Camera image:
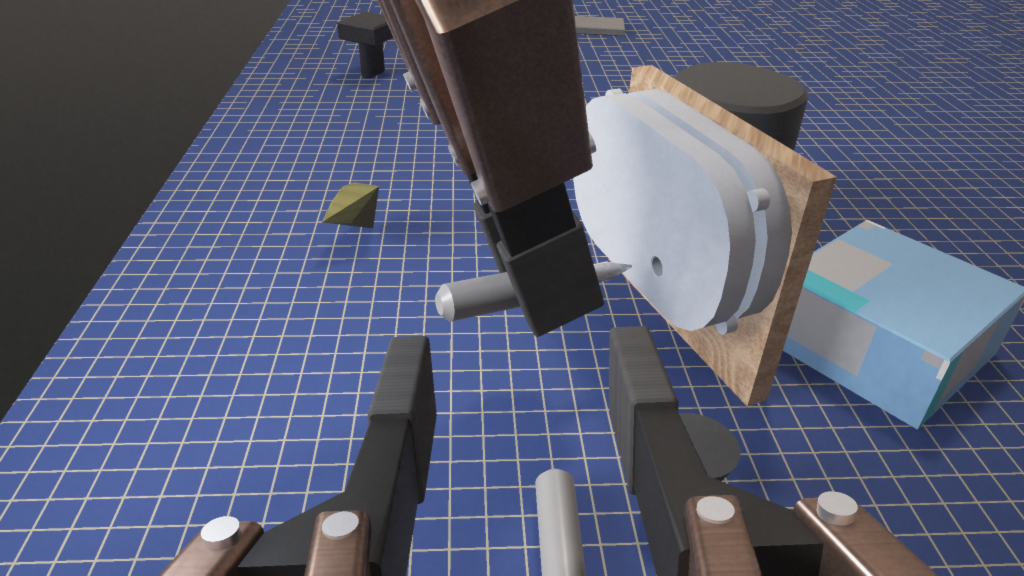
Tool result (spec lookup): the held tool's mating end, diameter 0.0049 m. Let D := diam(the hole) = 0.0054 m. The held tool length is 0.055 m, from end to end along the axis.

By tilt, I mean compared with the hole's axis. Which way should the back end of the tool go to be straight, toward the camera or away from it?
Away from the camera, by 5°.

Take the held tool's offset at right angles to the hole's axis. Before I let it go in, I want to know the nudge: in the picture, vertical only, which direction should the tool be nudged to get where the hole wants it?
Down

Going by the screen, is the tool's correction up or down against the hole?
The correction is down on the screen.

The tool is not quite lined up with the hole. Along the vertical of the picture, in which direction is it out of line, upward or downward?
Upward
